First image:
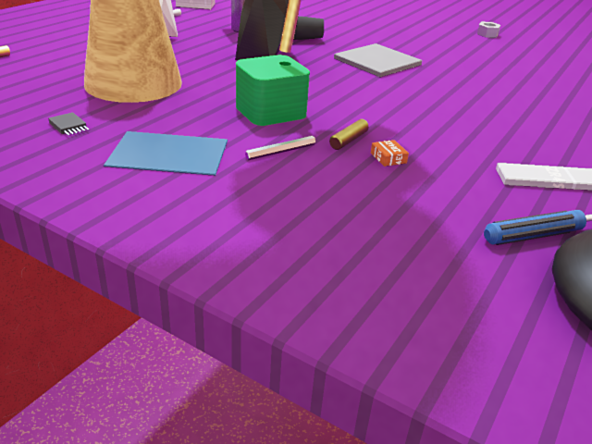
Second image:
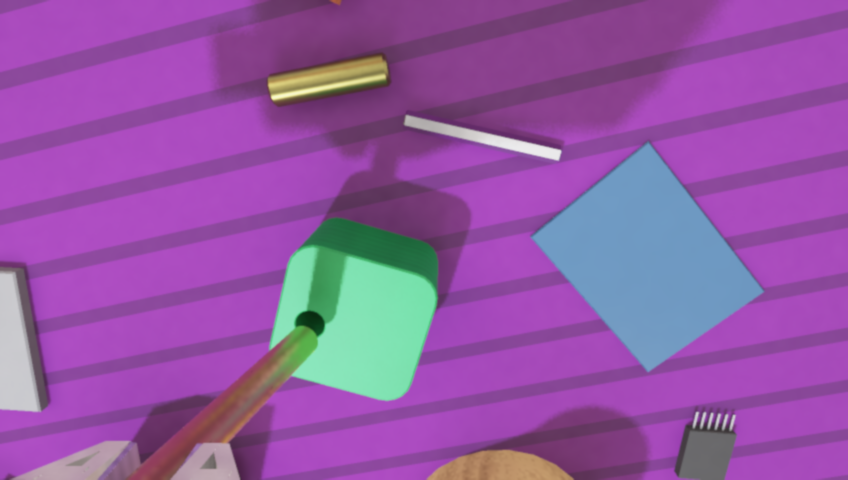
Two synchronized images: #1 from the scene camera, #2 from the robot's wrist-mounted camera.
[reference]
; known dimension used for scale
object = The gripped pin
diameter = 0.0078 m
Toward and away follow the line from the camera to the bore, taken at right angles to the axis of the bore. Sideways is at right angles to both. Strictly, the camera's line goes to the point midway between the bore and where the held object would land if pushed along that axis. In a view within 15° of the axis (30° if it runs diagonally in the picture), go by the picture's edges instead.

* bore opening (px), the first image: (285, 63)
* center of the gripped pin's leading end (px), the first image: (285, 50)
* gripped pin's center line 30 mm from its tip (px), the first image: (294, 4)
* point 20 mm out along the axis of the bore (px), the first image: (286, 33)
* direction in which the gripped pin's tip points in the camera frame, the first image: [-0.21, 0.87, 0.44]
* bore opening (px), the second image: (309, 324)
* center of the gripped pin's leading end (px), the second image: (304, 340)
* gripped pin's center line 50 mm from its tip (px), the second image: (167, 472)
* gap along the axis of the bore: 9 mm
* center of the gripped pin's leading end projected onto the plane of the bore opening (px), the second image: (312, 325)
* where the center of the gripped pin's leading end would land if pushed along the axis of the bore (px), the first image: (284, 63)

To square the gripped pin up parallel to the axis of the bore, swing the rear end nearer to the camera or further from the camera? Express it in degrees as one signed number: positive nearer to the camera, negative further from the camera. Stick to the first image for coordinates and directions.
+7.6

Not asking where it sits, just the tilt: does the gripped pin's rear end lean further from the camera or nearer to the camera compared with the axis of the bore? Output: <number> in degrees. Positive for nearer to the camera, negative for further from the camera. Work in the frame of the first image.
-7.6

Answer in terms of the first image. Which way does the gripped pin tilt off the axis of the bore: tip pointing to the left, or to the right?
left

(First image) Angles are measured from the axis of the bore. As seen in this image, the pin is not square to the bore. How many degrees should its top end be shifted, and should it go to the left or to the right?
8.7 degrees, to the left

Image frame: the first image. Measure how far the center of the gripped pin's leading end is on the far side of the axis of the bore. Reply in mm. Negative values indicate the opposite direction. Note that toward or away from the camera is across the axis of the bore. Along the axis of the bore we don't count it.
0
